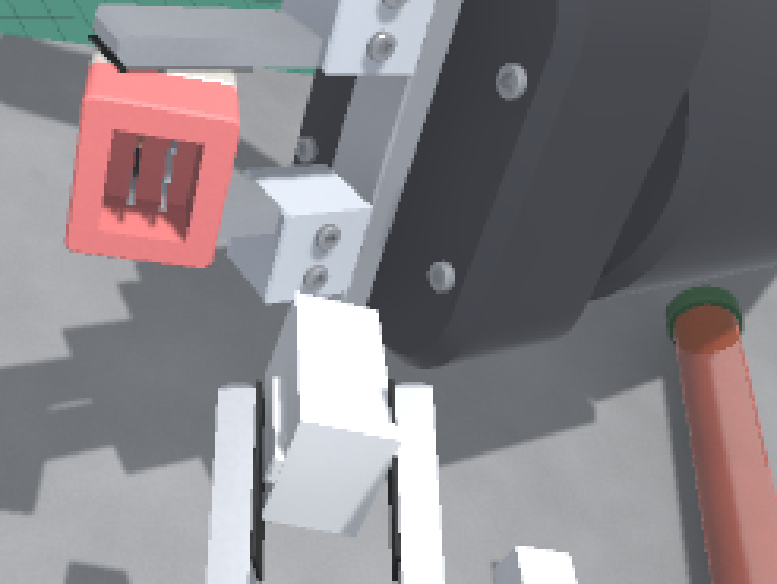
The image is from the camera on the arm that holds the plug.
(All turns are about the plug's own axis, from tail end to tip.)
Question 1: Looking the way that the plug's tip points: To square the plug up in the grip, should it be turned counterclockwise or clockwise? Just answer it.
counterclockwise
